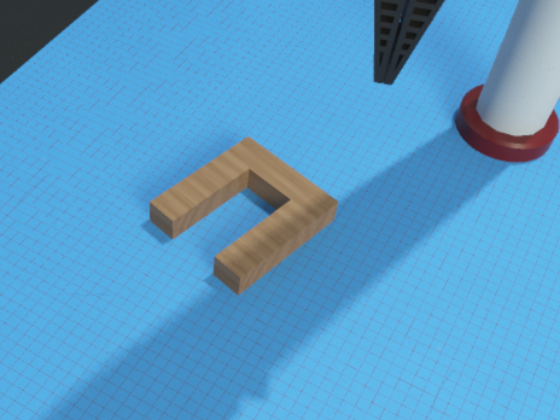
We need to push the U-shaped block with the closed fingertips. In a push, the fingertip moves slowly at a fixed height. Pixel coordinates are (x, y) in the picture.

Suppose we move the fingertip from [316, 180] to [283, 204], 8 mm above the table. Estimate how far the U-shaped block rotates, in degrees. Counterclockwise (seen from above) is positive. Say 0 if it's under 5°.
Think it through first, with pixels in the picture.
In the picture, it goes mostly left.
The center of mass is at [249, 206].
The push's line passes below the center of mass.
Pushing left, below the center of mass, turns it clockwise.
Answer: -9
